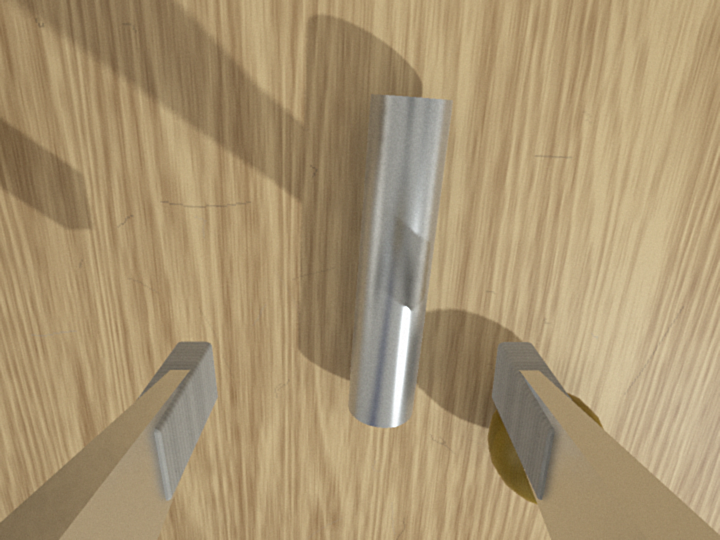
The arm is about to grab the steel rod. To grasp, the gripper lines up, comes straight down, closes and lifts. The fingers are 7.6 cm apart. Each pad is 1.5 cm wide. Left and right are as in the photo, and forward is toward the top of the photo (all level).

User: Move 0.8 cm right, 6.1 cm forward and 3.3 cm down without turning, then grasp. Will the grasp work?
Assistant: Yes
